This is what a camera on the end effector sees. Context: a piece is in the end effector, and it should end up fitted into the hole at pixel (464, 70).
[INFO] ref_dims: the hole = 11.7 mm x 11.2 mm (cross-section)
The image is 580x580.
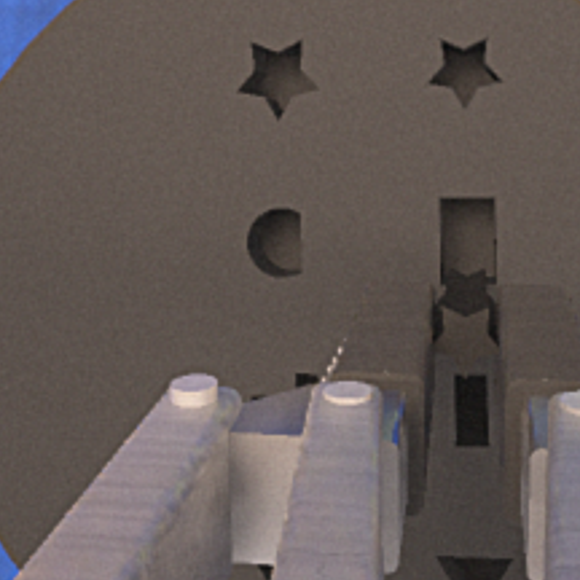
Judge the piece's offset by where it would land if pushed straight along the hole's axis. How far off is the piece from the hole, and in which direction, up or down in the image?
36.1 mm down
